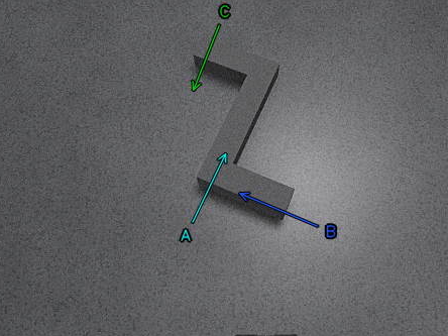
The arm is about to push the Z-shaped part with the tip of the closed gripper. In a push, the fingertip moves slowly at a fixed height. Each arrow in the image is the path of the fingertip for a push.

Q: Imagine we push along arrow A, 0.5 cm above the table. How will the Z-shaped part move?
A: It slides along with almost no turn.
